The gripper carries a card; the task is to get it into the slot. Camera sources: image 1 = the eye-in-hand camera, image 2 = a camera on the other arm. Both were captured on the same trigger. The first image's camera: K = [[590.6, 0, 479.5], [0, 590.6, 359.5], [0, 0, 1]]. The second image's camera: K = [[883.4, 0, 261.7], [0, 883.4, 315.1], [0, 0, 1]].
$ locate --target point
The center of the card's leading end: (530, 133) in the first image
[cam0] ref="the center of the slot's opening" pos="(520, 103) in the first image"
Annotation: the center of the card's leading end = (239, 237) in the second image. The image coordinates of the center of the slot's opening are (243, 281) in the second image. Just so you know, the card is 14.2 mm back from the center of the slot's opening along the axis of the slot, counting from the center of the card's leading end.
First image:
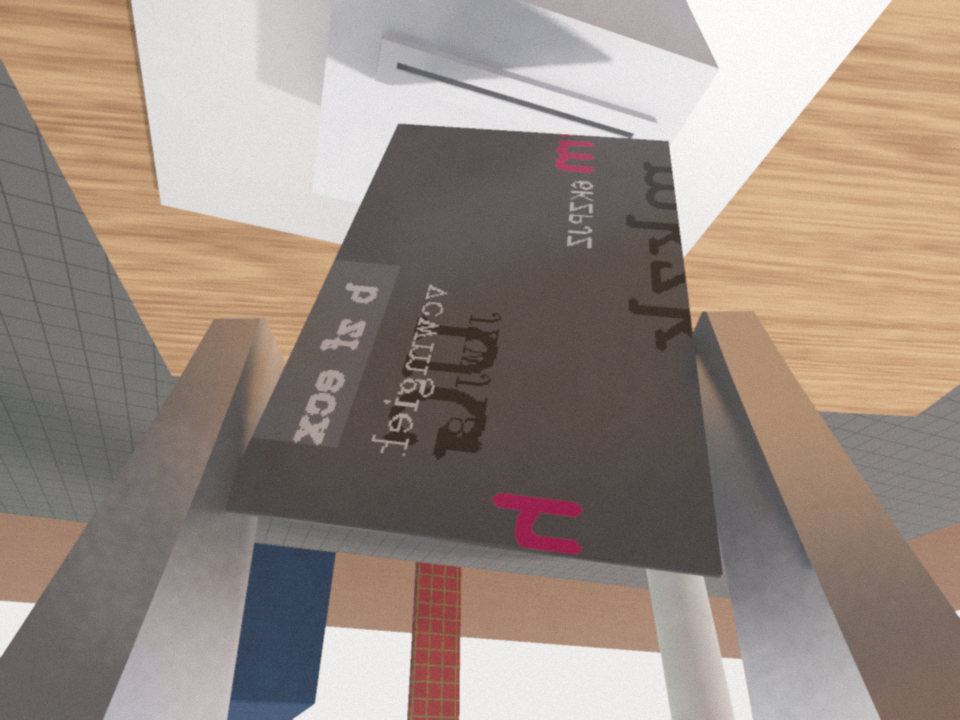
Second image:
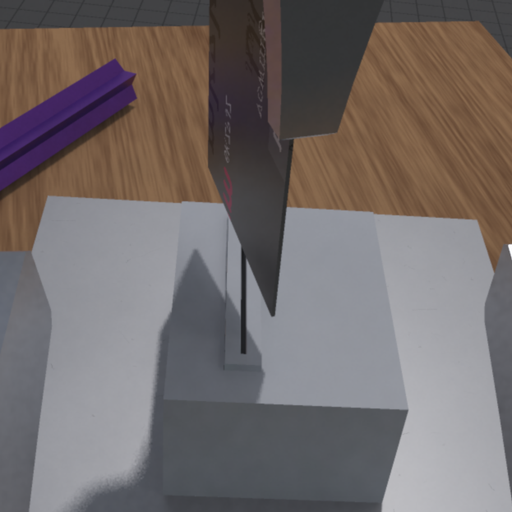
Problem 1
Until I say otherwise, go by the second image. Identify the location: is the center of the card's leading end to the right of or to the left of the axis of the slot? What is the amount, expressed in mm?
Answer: left, 2 mm
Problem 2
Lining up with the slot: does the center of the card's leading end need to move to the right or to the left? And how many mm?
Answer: right, 2 mm
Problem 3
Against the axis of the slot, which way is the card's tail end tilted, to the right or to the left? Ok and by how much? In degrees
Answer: left, 1°
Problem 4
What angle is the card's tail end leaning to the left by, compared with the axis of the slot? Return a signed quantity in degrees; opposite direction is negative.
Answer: 1
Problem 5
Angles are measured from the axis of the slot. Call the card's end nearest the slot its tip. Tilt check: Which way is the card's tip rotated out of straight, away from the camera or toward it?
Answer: The tip is rotated 9° away from the camera.
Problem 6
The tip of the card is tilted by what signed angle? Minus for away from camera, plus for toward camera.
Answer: -9°
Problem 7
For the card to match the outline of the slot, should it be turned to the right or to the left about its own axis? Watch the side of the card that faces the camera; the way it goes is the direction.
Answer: left
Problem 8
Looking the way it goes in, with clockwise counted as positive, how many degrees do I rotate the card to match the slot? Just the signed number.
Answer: +18
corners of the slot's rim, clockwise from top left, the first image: (402, 64), (630, 132), (627, 137), (401, 70)
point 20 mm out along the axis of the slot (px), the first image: (525, 158)
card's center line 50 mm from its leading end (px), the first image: (500, 307)
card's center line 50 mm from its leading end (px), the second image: (247, 74)
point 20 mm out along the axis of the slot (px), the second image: (248, 220)
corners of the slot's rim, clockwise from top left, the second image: (241, 222), (246, 222), (246, 350), (240, 350)
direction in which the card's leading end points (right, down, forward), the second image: [-0.06, 0.62, 0.79]
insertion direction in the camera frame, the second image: [-0.08, 0.74, 0.67]
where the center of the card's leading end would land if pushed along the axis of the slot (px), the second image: (235, 279)
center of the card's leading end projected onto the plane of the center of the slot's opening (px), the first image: (526, 95)
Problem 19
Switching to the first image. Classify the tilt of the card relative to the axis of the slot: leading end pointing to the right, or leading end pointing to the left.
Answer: right
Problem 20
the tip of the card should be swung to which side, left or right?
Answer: left
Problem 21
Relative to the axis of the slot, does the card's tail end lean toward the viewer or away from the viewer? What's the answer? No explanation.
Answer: toward
